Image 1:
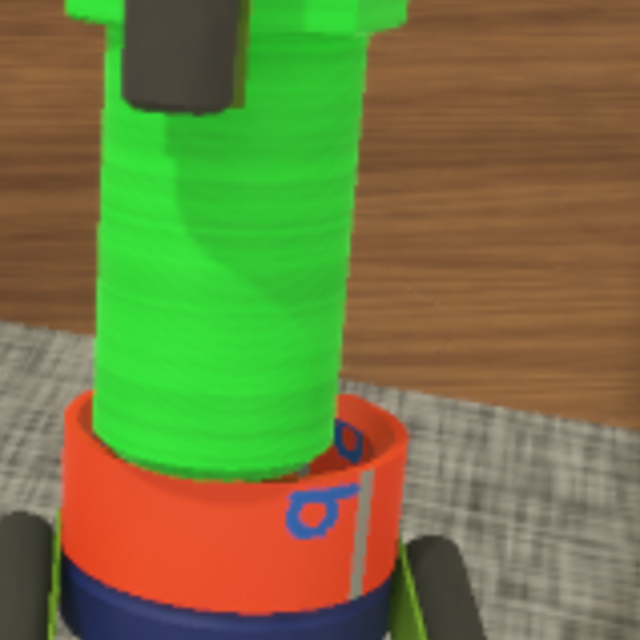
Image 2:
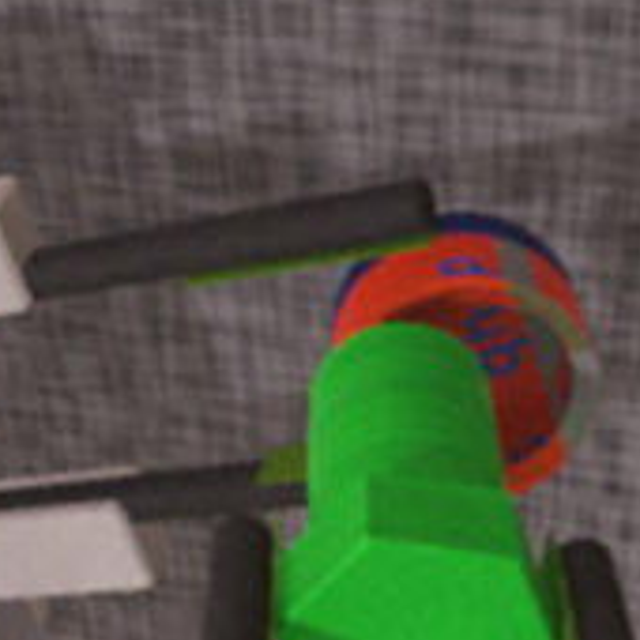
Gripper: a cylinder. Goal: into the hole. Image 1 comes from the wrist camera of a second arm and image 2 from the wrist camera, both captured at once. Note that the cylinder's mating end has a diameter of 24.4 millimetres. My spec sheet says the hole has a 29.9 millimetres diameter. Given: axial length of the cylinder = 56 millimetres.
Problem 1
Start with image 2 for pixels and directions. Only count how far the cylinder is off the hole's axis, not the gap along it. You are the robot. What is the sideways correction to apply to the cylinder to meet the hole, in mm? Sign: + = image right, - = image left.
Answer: +9 mm
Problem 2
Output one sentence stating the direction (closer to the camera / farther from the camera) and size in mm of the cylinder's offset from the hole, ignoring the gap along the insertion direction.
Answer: The cylinder is 2 mm closer to the camera.
